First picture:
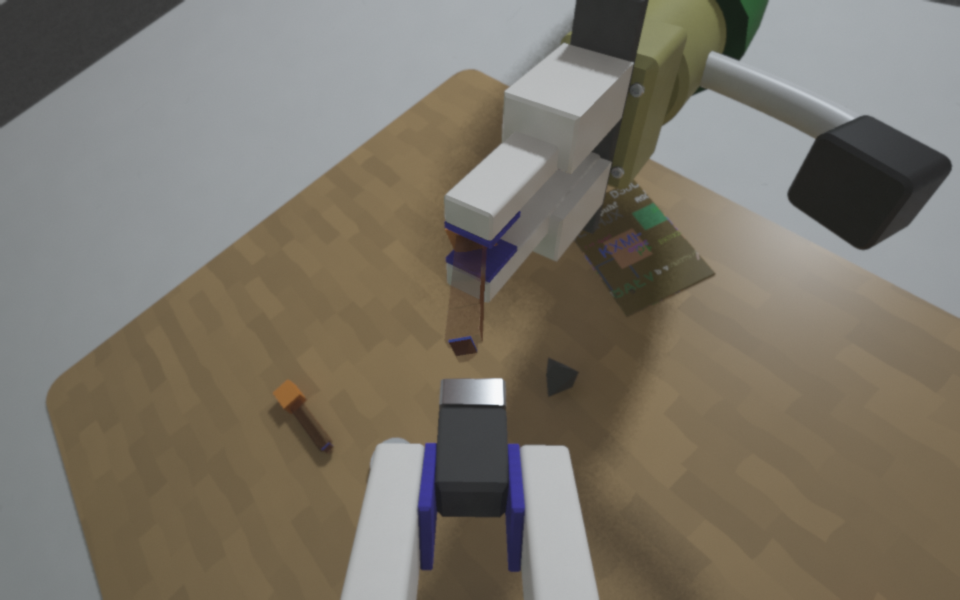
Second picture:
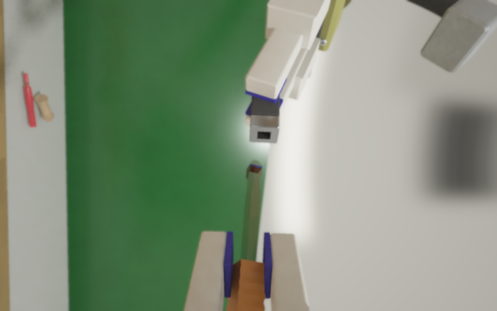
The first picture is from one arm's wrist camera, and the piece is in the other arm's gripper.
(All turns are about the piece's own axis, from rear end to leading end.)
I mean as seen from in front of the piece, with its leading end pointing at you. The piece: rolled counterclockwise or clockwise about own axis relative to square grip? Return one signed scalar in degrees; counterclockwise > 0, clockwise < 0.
18

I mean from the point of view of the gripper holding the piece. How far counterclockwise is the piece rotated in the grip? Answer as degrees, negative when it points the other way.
-18
